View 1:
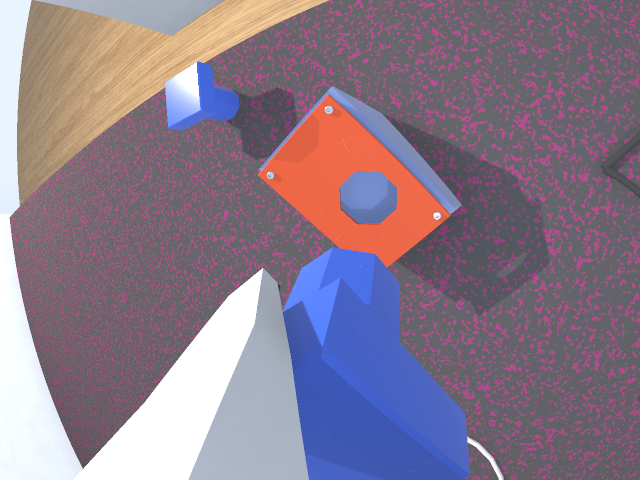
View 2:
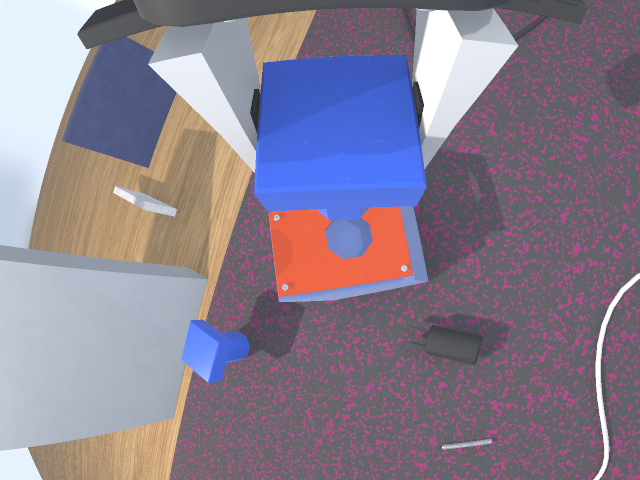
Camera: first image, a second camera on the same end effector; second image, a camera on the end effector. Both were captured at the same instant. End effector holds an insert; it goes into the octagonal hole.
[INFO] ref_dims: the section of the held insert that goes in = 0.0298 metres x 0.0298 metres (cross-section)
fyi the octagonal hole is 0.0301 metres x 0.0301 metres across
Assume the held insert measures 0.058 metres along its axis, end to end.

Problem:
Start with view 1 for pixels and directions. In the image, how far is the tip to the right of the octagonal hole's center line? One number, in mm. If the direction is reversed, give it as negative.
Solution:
-1
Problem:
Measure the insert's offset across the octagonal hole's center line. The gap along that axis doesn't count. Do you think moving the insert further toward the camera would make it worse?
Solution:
Yes
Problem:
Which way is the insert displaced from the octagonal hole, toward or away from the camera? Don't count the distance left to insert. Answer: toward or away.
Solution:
toward
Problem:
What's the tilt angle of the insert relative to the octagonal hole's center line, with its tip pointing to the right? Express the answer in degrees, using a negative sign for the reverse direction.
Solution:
0
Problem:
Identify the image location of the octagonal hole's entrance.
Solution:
x=368, y=198
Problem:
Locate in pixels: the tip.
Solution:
x=348, y=290
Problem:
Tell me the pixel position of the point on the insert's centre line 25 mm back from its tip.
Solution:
x=336, y=346
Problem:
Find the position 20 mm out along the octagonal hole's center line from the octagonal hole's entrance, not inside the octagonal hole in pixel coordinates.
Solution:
x=365, y=213
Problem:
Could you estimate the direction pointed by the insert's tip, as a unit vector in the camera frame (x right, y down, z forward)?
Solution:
[0.19, -0.45, 0.87]
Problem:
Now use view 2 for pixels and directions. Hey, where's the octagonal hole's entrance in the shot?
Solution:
x=349, y=235
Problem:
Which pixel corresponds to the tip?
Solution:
x=342, y=187
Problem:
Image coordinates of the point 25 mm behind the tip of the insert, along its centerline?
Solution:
x=340, y=162
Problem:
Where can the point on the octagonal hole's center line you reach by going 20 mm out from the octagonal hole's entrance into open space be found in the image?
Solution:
x=348, y=227
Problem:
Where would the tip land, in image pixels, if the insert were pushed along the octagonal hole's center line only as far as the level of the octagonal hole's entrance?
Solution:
x=346, y=234
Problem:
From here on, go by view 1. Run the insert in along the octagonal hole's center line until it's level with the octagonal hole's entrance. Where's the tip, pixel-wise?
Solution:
x=367, y=195
